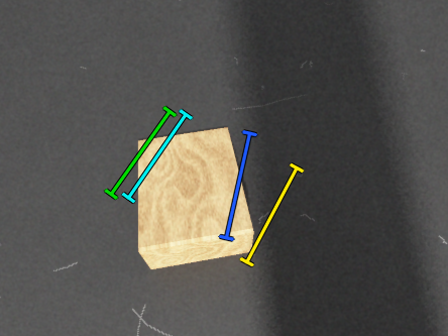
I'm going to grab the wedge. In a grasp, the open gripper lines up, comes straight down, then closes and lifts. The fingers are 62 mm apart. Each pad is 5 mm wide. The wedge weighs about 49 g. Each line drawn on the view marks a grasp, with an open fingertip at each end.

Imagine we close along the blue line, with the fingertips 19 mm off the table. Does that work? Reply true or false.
false
